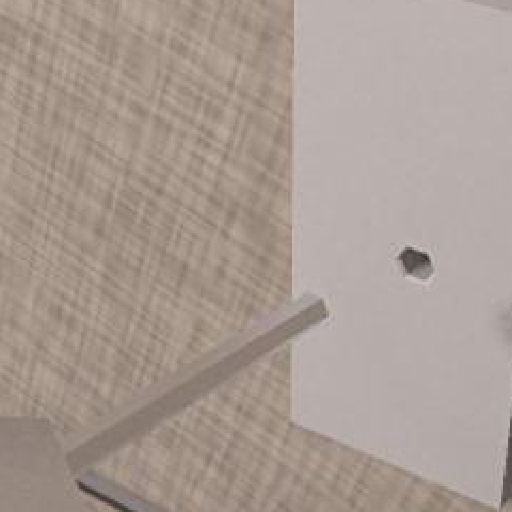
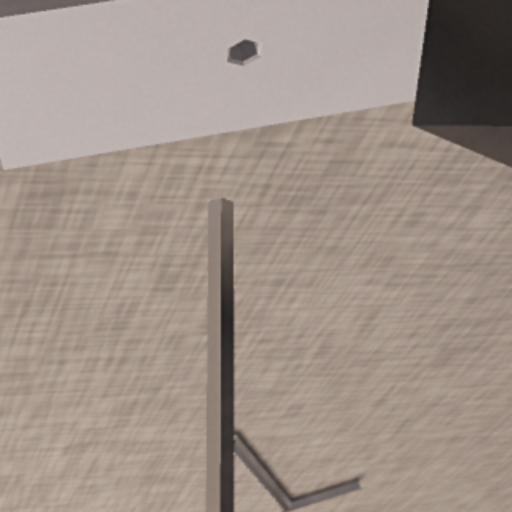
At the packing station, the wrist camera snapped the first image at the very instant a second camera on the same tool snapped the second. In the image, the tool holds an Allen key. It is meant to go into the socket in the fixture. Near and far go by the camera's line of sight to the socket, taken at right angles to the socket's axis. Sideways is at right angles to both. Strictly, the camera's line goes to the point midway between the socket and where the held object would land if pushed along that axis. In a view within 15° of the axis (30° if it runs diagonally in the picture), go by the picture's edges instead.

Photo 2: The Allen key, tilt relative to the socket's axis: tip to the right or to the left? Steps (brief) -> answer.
Tip at (220, 204)
30 mm back along its center line: (220, 414)
If it were straight, that would be at (276, 409)
The difference has a component of 54.7 px to the left
At about 8.27 px/mm, that's 54.7 / 8.27 = 6.6 mm
Its back end leans asin(6.6 / 30) = 13° that way, so its tip points to the right
Final answer: Right
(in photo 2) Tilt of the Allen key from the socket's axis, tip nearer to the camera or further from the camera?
Further
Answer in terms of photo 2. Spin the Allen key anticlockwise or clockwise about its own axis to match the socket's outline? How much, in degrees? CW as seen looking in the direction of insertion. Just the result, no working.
0°
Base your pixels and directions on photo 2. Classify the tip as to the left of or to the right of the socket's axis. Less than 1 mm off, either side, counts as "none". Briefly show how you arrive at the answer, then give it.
Tip at (220, 204), socket at (244, 52)
Gap along the axis ≈ 23.9 mm
Pushed straight in, it lands at (182, 61)
Its miss has a component of 62.2 px to the left
Scale that way ≈ 7.21 px/mm
Offset = 62.2 / 7.21 = 8.6 mm
Final answer: Left
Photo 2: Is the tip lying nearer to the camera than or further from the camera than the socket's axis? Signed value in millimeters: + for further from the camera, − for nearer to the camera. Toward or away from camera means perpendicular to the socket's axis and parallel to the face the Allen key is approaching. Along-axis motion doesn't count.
-1.9
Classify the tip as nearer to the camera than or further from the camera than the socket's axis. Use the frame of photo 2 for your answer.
Nearer
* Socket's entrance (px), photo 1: (416, 266)
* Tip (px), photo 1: (314, 308)
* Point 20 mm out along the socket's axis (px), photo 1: (329, 352)
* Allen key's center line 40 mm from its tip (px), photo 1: (88, 445)
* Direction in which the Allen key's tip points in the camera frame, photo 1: [0.63, -0.29, 0.72]
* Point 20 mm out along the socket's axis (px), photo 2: (279, 169)
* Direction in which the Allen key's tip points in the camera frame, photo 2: [-0.01, -0.91, 0.40]
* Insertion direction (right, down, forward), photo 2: [-0.23, -0.89, 0.38]
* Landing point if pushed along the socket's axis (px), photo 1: (421, 205)
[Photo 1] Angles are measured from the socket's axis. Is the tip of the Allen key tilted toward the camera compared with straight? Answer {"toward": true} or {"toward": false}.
{"toward": false}
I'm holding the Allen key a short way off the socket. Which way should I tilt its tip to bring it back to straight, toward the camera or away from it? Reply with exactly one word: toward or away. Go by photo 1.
toward
